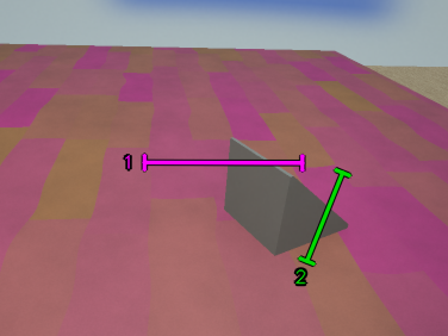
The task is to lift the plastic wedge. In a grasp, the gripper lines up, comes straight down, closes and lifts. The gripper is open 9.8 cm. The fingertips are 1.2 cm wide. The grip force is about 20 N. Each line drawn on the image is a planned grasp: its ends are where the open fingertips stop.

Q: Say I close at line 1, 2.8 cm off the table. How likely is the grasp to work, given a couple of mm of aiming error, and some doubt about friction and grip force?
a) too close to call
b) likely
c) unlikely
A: c
